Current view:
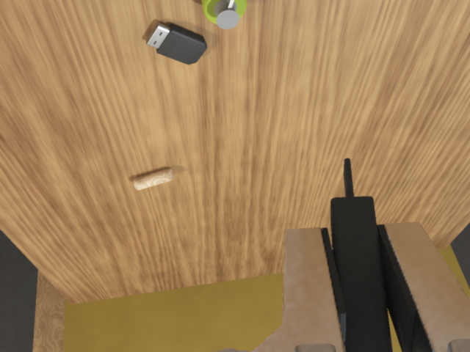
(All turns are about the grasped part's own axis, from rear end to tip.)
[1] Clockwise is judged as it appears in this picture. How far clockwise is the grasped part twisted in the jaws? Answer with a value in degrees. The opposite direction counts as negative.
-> -3
